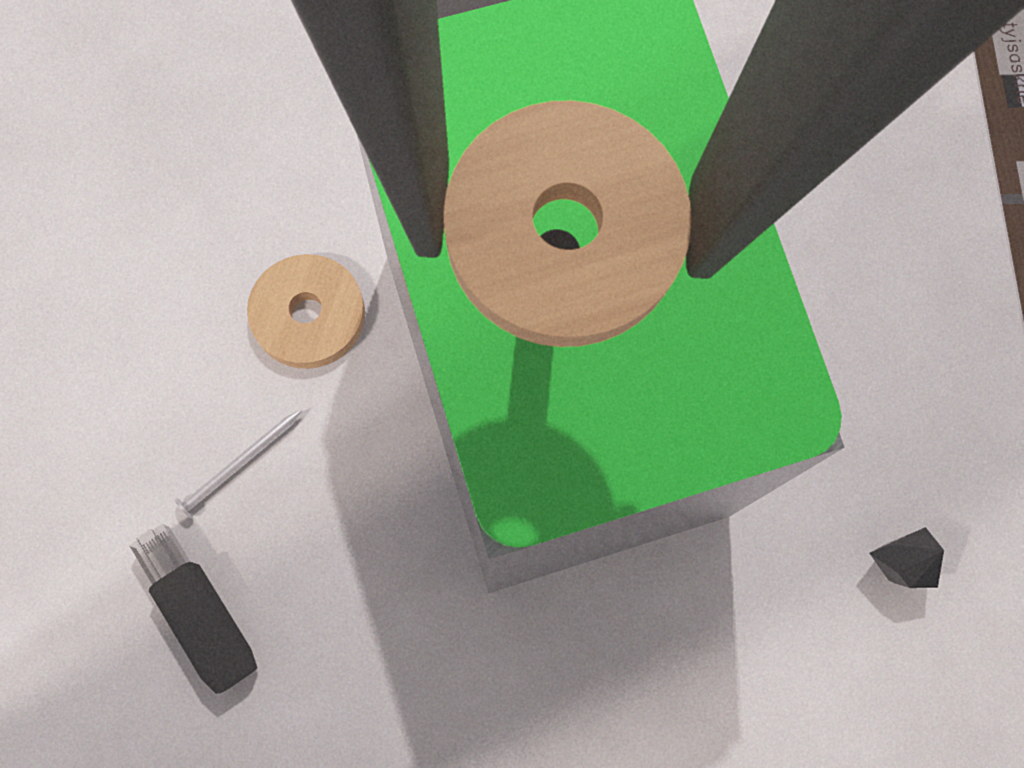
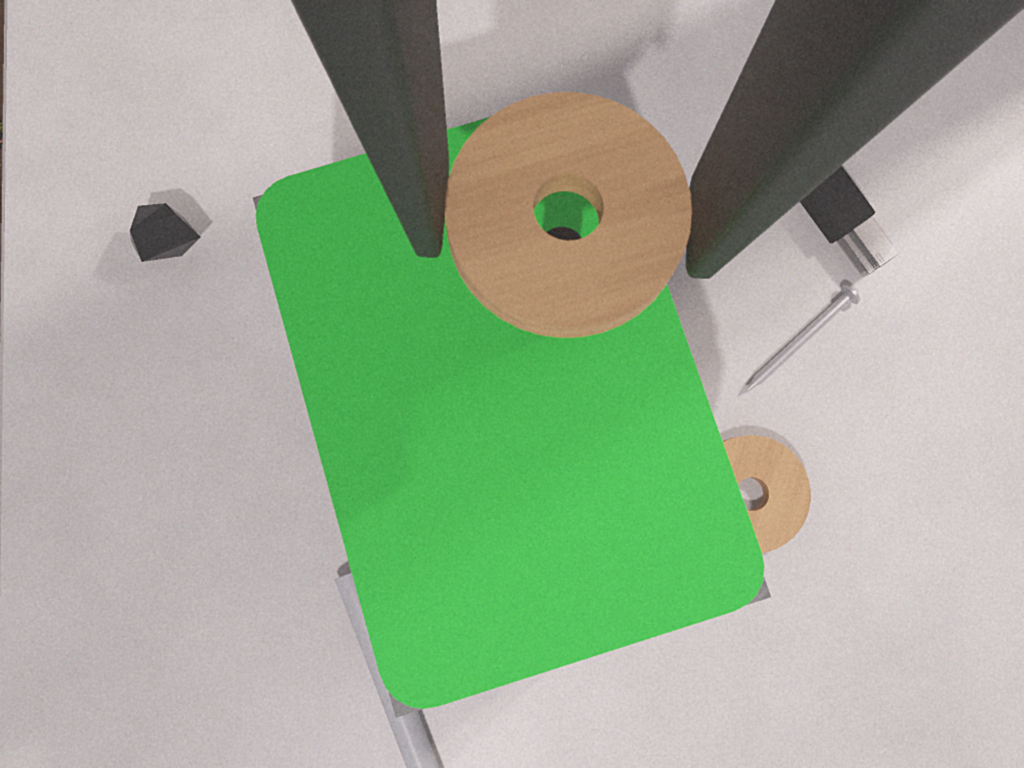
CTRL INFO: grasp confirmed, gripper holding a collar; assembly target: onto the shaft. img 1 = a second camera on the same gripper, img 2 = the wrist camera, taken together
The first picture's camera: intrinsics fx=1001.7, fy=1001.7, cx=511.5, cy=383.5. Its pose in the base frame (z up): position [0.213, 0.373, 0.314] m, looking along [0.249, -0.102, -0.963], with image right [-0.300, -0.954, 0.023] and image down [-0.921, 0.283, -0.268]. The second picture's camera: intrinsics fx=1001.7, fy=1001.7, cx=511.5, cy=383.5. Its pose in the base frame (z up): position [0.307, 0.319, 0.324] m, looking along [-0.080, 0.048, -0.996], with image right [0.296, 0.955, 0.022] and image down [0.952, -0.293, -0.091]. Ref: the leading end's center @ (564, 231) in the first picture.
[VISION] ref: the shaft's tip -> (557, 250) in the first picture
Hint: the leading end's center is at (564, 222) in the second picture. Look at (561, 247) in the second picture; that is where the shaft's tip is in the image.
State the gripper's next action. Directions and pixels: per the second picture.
It's lined up and straight, so slide it straight on.
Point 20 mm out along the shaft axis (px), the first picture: (570, 210)
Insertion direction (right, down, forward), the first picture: [-0.05, 0.17, 0.98]
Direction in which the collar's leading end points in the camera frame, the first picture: [-0.02, 0.18, 0.98]
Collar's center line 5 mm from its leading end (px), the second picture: (567, 211)
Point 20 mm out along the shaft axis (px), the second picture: (567, 204)
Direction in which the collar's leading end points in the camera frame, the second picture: [-0.02, 0.18, 0.98]
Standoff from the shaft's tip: 11.2 mm
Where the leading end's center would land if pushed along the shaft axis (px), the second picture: (562, 245)
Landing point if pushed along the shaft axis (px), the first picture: (557, 252)
